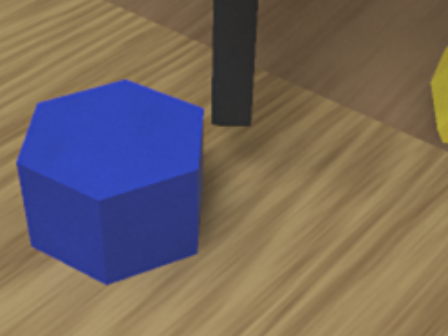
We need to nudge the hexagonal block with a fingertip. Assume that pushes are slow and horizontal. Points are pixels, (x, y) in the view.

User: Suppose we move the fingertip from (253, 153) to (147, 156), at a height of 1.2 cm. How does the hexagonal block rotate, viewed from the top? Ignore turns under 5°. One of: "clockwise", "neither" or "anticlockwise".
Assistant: anticlockwise
